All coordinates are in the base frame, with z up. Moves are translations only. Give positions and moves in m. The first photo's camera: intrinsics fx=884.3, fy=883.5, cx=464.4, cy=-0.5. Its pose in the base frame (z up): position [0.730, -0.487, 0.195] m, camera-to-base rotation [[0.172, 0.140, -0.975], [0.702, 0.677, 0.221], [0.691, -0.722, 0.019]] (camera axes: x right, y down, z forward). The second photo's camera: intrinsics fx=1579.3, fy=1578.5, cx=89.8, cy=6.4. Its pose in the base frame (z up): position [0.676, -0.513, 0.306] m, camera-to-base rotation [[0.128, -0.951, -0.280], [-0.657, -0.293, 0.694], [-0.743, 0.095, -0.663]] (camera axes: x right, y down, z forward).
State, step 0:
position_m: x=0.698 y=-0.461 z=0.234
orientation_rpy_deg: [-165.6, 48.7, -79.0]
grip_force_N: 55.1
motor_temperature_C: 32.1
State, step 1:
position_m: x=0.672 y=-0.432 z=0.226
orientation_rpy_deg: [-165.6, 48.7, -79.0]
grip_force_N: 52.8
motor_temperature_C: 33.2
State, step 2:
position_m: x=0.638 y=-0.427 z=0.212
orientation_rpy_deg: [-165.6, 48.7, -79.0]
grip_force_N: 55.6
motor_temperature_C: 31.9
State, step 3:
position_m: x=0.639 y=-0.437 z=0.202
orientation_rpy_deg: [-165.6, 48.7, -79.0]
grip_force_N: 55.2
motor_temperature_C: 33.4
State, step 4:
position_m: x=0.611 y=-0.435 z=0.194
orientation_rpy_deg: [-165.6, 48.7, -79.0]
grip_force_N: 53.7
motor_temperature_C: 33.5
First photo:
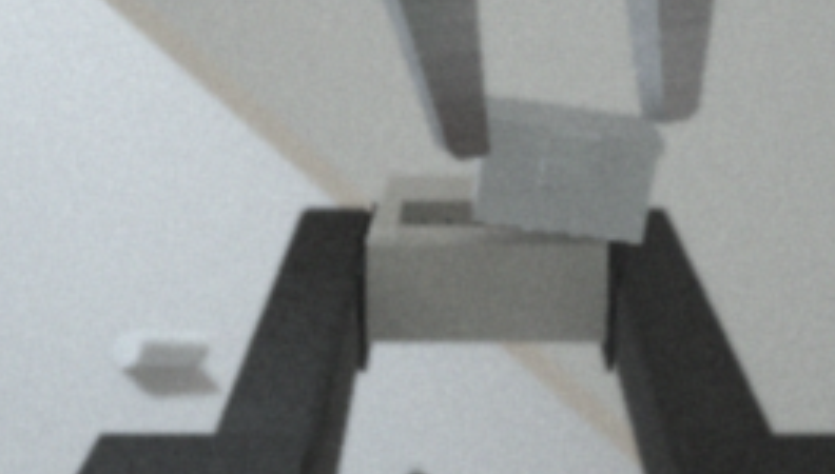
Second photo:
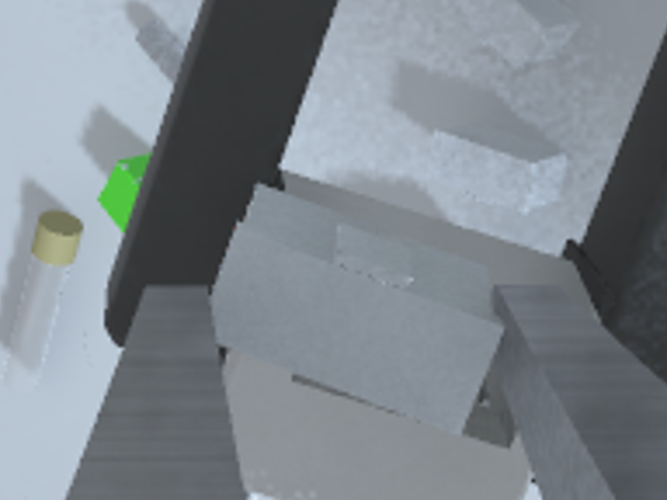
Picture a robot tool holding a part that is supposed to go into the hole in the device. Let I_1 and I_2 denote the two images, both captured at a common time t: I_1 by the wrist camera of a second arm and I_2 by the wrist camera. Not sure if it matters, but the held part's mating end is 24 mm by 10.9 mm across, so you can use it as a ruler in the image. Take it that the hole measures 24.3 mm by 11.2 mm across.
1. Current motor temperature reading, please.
33.5 C
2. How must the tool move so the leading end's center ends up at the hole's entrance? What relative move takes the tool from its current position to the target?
x=-0.012 y=-0.004 z=-0.009
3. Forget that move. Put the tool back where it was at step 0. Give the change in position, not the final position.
x=0.087 y=-0.026 z=0.040
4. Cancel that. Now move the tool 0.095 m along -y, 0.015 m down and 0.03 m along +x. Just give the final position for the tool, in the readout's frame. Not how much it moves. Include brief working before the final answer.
Now at x=0.611 y=-0.435 z=0.194
Move by x=0.030 y=-0.095 z=-0.015
x: 0.611 + 0.030 = 0.641
y: -0.435 - 0.095 = -0.530
z: 0.194 - 0.015 = 0.179
So: x=0.641 y=-0.530 z=0.179
